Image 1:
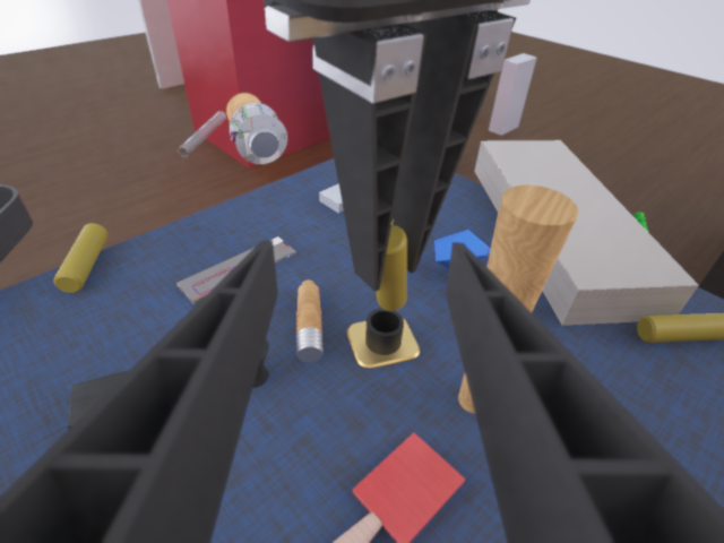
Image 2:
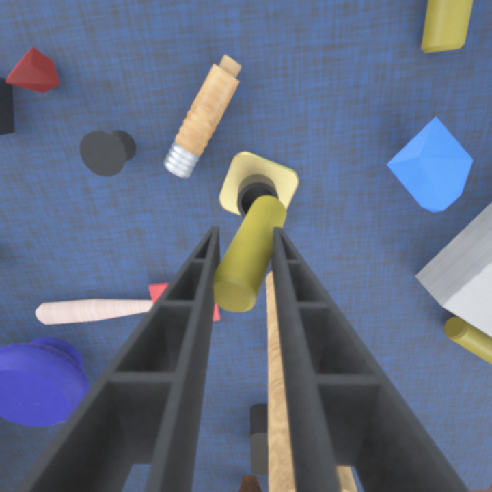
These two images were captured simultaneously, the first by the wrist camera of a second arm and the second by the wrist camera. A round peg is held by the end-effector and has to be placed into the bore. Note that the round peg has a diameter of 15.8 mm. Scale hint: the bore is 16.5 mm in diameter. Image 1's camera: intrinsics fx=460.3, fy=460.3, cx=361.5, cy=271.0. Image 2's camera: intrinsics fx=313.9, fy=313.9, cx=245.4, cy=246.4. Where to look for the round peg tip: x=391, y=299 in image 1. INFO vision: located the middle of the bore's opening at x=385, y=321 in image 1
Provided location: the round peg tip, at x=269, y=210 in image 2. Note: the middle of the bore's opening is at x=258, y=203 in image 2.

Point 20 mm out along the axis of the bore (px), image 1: x=387, y=295
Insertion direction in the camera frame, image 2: [0.01, -0.45, 0.89]
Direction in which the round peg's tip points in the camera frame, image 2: [0.27, -0.57, 0.77]
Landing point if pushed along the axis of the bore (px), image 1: x=390, y=316
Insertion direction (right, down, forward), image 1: [-0.03, 0.76, 0.65]
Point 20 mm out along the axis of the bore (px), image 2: x=259, y=218

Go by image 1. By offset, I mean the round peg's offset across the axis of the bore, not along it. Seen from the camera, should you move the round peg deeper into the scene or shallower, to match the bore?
Shallower

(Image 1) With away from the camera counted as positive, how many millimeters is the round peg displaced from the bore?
4.2 mm
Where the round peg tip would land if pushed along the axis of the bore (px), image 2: x=267, y=200
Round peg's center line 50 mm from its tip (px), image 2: x=235, y=285

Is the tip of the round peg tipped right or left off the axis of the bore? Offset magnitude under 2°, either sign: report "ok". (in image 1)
Right

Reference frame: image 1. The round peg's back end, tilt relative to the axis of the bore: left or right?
Left
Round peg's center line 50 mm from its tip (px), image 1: x=388, y=244
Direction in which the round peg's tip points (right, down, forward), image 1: [0.08, 0.53, 0.84]

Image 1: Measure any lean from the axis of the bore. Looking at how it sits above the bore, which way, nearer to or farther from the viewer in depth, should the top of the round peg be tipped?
Away from the viewer

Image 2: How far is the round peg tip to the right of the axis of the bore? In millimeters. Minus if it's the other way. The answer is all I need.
4.8

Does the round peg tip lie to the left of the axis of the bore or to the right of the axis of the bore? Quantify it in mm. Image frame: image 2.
Right, 4.8 mm
